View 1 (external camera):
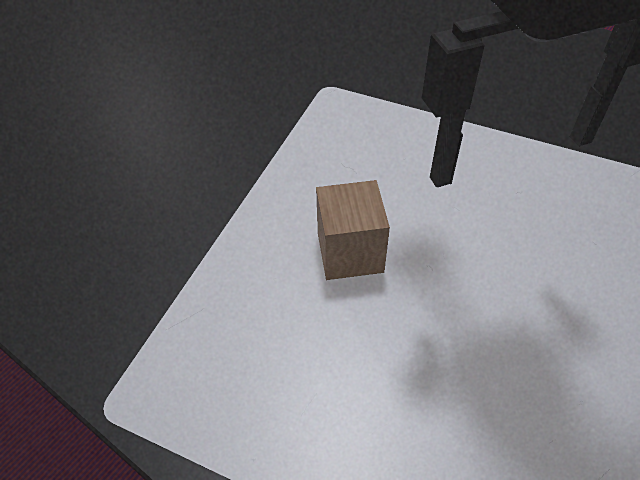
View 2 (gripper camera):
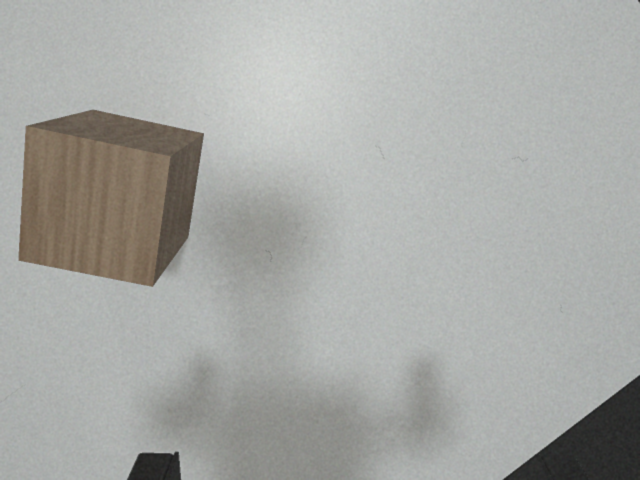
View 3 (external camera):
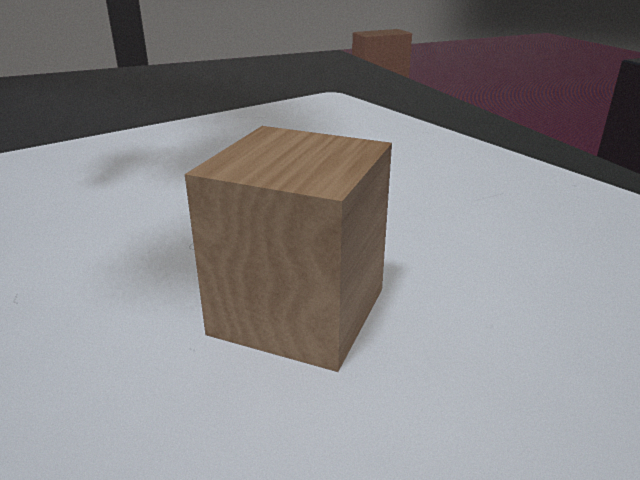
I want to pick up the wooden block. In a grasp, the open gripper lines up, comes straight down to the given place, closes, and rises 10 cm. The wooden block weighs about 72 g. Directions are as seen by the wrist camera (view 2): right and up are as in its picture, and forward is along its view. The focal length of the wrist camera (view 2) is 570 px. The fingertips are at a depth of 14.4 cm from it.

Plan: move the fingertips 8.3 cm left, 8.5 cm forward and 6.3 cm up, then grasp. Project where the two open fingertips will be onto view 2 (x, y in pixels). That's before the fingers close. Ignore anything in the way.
(27, 225) and (248, 227)

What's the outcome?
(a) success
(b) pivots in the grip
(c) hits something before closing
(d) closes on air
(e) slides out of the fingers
a
